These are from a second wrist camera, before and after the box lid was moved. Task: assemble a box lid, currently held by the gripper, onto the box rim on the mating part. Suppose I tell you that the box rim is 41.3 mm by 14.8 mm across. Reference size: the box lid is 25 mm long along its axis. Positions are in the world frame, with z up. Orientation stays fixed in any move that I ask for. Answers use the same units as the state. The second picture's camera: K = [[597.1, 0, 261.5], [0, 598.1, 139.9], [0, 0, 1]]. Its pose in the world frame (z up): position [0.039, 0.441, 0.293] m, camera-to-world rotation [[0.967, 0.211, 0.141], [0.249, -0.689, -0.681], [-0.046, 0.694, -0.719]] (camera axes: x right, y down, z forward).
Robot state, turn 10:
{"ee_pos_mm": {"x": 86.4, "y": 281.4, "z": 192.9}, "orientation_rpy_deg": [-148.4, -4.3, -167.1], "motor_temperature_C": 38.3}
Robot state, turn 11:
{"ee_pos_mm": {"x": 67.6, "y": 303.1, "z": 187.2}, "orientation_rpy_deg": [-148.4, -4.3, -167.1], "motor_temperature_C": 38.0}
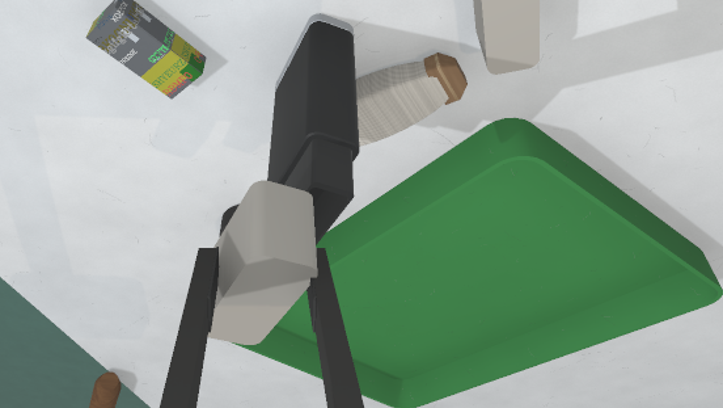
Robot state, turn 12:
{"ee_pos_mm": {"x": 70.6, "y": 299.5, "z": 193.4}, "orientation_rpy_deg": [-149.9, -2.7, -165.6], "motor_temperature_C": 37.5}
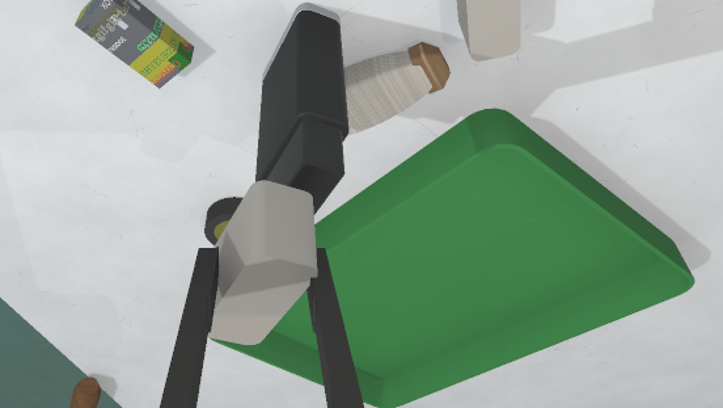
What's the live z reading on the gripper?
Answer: 193.4 mm
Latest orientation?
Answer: [-149.9, -2.7, -165.6]
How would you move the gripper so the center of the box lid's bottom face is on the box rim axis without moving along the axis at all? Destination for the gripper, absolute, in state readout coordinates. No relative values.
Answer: {"x": 86.3, "y": 291.7, "z": 193.4}
